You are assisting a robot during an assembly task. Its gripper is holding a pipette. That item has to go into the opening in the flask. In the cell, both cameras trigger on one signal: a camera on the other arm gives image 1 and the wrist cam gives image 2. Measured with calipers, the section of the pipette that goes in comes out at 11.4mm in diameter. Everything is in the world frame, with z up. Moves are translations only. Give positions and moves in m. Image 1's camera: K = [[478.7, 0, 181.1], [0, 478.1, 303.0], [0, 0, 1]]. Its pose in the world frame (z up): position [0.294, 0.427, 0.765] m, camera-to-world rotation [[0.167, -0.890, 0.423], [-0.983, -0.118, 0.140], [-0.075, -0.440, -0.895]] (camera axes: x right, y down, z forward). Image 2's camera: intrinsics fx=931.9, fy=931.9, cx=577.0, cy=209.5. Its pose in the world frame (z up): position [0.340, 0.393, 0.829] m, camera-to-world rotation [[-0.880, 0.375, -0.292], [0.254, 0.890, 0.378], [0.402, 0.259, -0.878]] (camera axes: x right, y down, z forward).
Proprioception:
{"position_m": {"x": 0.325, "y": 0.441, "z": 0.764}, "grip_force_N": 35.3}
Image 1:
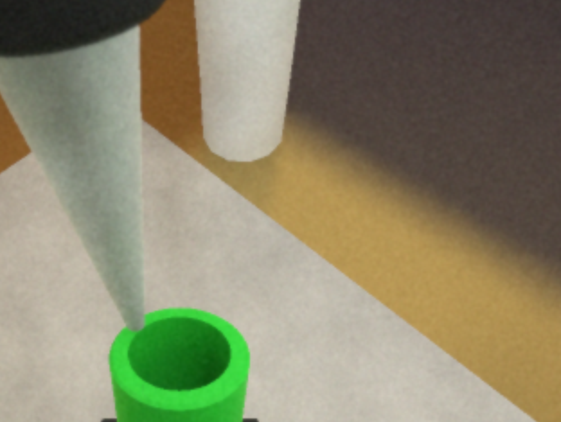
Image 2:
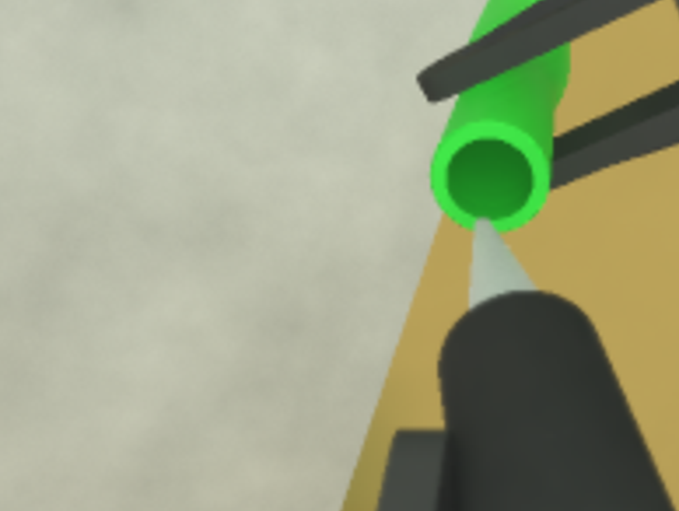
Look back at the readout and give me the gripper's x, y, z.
{"x": 0.325, "y": 0.441, "z": 0.764}
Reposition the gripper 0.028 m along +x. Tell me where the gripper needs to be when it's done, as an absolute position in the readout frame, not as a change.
{"x": 0.353, "y": 0.441, "z": 0.764}
